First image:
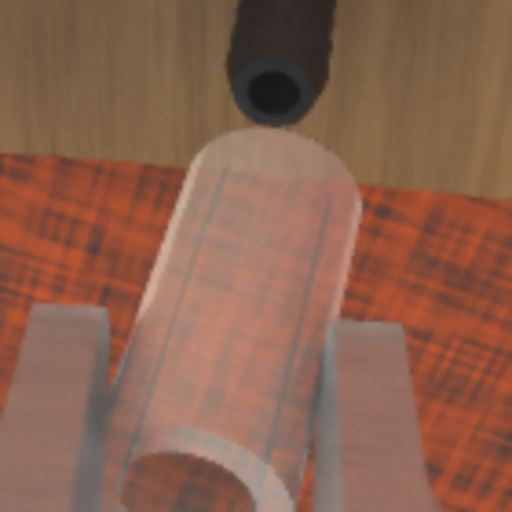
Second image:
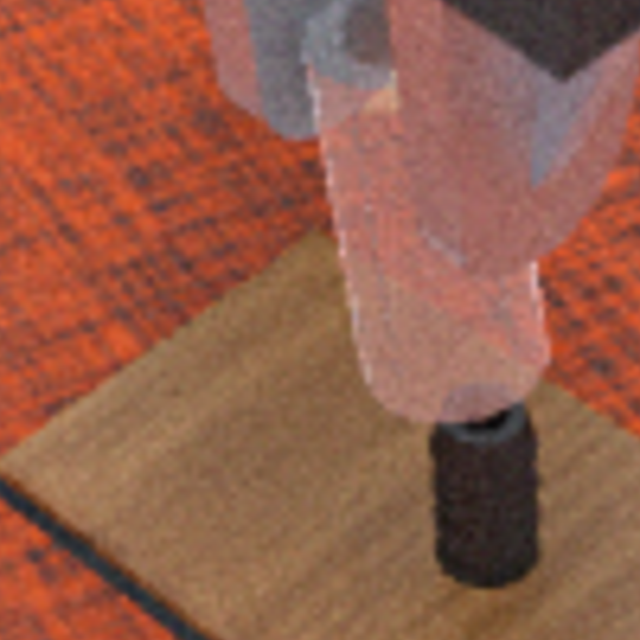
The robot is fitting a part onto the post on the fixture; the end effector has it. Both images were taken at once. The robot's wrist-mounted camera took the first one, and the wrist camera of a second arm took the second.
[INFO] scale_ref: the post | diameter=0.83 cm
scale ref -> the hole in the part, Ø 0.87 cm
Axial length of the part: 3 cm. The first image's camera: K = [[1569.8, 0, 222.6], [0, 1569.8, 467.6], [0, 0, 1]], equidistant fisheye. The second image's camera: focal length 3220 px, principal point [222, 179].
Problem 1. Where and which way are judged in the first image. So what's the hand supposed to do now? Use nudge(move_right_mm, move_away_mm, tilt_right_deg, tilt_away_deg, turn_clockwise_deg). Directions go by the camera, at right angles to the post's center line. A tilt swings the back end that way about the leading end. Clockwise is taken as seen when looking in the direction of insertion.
nudge(-1.1, -3.4, 5, -2, 0)
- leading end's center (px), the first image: [273, 197]
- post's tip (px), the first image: [273, 93]
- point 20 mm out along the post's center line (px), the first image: [248, 256]
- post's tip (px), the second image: [482, 412]
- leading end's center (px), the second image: [454, 361]
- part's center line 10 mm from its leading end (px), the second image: [438, 256]
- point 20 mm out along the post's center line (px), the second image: [474, 214]
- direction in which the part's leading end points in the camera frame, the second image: [0.16, 0.76, 0.62]
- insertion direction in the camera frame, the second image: [0.08, 0.74, 0.67]
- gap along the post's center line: 8.7 mm
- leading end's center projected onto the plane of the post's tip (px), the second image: [458, 444]
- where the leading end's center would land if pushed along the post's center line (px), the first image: [282, 131]
